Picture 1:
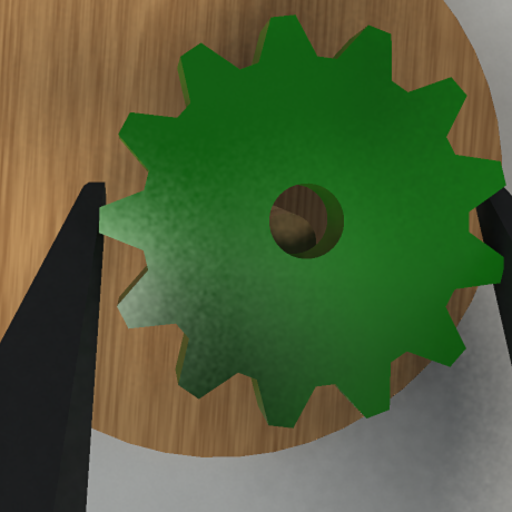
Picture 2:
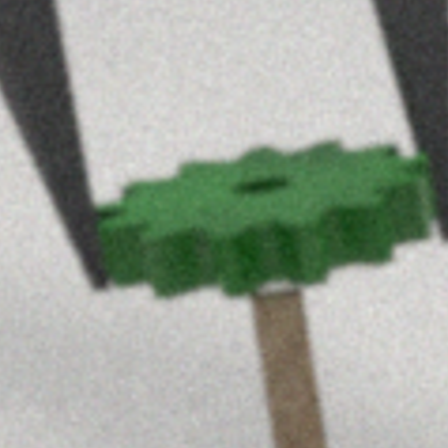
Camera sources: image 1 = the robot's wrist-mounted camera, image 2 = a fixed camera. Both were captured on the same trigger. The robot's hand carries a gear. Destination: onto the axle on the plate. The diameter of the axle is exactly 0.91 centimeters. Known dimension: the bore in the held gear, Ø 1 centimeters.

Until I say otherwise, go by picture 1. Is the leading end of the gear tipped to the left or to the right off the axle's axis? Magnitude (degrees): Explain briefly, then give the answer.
Leading end at (293, 219)
10 mm back along its center line: (306, 221)
If it were straight, that would be at (303, 223)
The difference has a component of 2.2 px to the right
At about 7.51 px/mm, that's 2.2 / 7.51 = 0.3 mm
Its back end leans asin(0.3 / 10) = 2° that way, so its leading end points to the left
So: Left, 2°
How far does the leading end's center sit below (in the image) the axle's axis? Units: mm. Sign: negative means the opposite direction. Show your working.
Leading end at (293, 219), axle at (287, 242)
Gap along the axis ≈ 9.1 mm
Pushed straight on, it lands at (284, 215)
Its miss has a component of 27.5 px toward the top of the picture
Scale that way ≈ 6.46 px/mm
Offset = 27.5 / 6.46 = 4.3 mm
So: -4.3
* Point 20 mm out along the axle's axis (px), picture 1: (307, 256)
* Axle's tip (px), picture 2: (276, 294)
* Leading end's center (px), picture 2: (273, 247)
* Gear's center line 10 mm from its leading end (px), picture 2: (262, 189)
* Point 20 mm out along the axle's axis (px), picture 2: (257, 178)
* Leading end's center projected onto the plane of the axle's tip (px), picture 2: (282, 300)
